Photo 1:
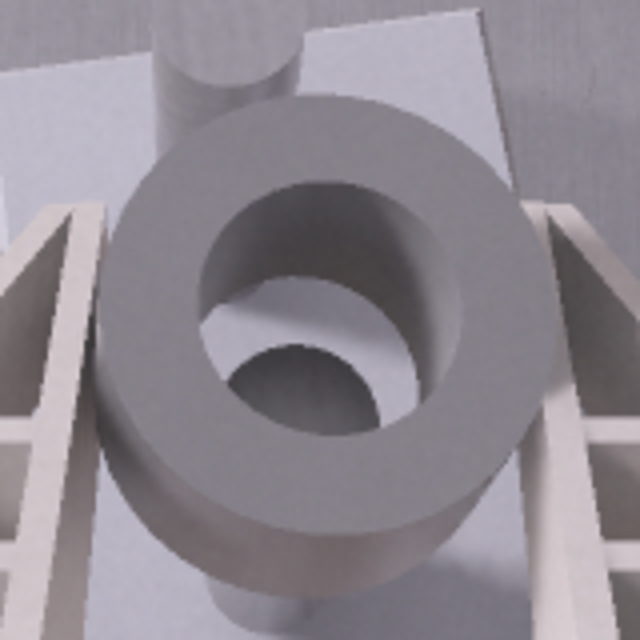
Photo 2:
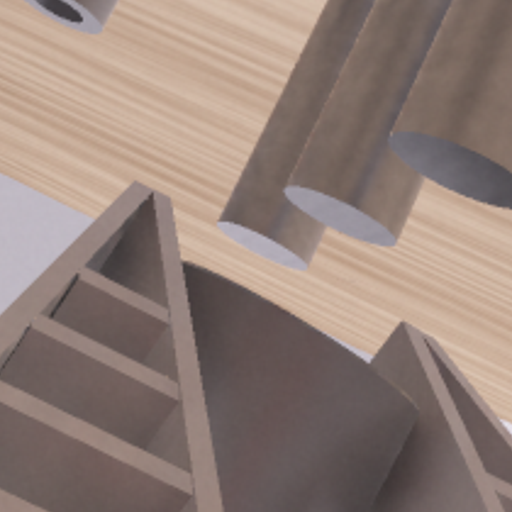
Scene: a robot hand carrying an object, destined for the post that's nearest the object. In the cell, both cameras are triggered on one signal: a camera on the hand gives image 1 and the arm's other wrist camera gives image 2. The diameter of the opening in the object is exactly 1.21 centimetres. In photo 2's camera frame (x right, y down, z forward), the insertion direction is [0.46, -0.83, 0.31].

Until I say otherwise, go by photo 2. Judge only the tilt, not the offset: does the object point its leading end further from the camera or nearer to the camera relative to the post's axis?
Nearer
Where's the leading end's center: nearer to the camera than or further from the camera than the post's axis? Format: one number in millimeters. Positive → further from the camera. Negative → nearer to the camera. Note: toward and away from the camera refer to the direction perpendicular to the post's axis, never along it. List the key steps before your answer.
Photo 2: leading end at (290, 333), post at (339, 216)
Photo 1: leading end at (299, 390), post at (296, 426)
Let g be the gap along the axis, d the offset away from photo 2's camera, and s the offset to the right in photo 2
s ≈ 0.3 mm
In photo 2 it looks 9.1 mm out along the axis: 0.97 g + 0.23 d = 9.1
In photo 1 it looks 1.8 mm out along the axis: 0.22 g + 0.82 d - 0.52 s = 1.8
Solving: g = 9.4 mm, d = -0.1 mm
Answer: -0.1
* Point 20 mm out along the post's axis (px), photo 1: (315, 330)
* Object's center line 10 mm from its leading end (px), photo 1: (321, 329)
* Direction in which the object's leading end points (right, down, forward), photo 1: [-0.11, 0.44, 0.89]
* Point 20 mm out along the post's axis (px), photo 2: (221, 469)
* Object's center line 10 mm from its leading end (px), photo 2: (220, 459)
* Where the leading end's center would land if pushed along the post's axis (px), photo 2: (344, 218)
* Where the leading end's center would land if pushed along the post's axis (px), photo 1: (291, 432)
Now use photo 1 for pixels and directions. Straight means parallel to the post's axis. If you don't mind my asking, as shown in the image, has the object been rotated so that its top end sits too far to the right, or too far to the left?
Its top end sits 3° too far to the right.
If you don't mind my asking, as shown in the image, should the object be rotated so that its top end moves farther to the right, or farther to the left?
Its top end should move 3° farther to the left.
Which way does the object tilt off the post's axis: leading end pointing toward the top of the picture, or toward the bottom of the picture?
Down
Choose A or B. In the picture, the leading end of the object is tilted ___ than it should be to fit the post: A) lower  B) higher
A
